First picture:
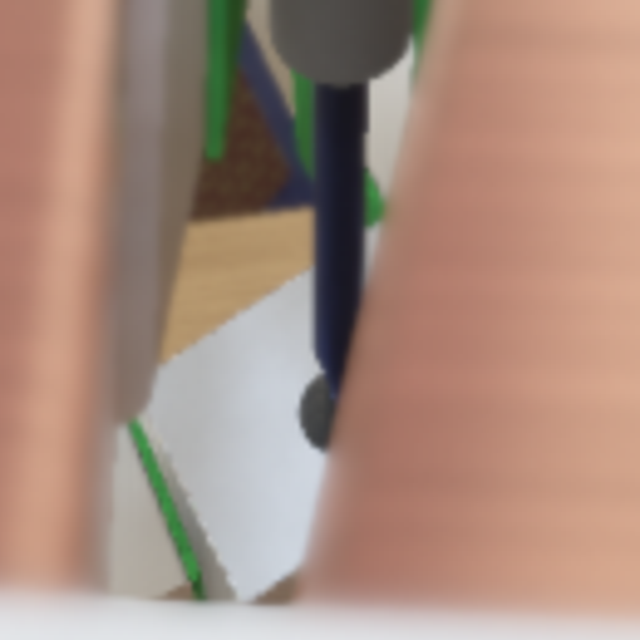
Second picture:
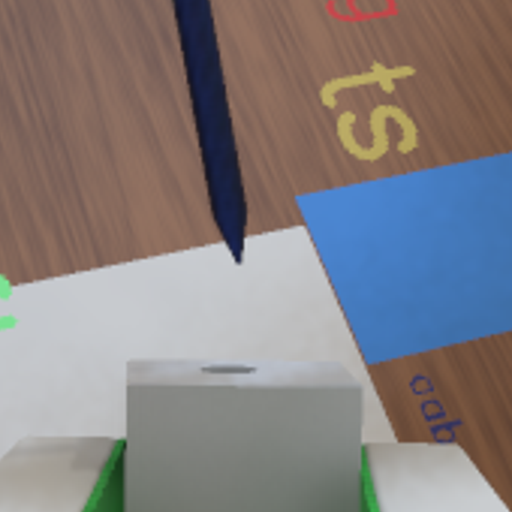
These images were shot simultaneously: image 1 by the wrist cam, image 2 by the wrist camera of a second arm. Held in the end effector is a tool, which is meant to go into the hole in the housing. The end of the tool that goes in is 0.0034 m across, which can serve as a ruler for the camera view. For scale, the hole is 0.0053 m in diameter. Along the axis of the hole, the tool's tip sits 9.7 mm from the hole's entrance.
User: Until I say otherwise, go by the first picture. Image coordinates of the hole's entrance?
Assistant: (337, 412)
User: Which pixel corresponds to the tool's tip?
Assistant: (338, 401)
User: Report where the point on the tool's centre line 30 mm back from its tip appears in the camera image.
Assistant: (341, 52)
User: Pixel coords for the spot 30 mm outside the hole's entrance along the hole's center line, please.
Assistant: (333, 250)
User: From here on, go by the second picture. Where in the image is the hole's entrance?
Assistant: (228, 369)
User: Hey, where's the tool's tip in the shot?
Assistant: (239, 263)
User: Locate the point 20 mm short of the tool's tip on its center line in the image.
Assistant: (202, 61)
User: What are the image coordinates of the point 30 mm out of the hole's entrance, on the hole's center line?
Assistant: (232, 46)
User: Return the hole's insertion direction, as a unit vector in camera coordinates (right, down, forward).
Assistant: [-0.01, 1.00, -0.04]
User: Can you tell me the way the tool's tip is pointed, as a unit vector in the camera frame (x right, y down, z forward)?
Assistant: [0.17, 0.95, 0.27]
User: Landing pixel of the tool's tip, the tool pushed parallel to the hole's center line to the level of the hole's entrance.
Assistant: (237, 366)
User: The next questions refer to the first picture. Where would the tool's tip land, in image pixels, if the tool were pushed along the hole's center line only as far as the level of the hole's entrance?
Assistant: (339, 447)
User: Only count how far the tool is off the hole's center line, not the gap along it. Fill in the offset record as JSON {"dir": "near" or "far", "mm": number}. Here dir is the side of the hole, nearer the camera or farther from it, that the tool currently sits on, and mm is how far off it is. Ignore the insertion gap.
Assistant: {"dir": "near", "mm": 2.2}
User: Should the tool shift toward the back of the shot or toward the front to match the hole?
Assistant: Toward the back
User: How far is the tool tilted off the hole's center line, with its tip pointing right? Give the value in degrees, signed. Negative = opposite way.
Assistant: -1
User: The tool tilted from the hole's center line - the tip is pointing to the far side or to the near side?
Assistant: near side
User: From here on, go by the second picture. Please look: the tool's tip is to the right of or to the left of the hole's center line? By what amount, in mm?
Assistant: right, 0.9 mm
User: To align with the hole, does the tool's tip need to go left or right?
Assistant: left
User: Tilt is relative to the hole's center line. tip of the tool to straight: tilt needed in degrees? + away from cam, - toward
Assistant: -18°
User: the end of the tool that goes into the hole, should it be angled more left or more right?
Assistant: left
